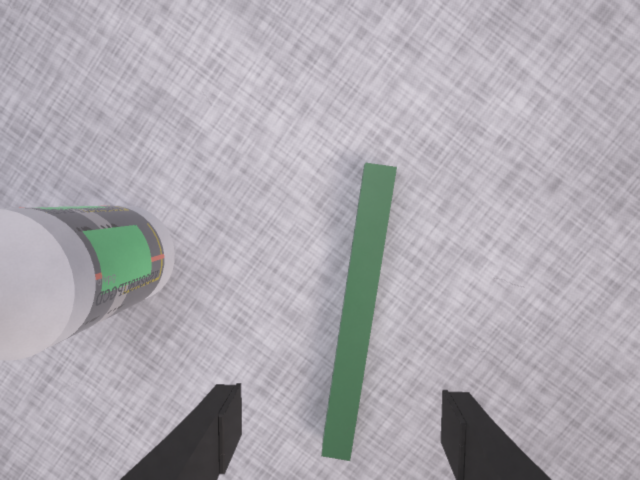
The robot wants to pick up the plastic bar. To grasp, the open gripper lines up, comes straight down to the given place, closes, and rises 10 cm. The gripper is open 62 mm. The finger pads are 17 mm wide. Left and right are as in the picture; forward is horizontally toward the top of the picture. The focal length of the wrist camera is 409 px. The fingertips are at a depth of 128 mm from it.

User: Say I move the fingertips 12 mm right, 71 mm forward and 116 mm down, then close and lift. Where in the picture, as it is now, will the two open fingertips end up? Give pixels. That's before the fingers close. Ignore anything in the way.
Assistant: (309, 190) and (417, 191)

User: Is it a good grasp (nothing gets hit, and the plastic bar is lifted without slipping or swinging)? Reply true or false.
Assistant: true

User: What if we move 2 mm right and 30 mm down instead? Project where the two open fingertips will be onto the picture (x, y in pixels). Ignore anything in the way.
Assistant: (266, 369) and (427, 373)
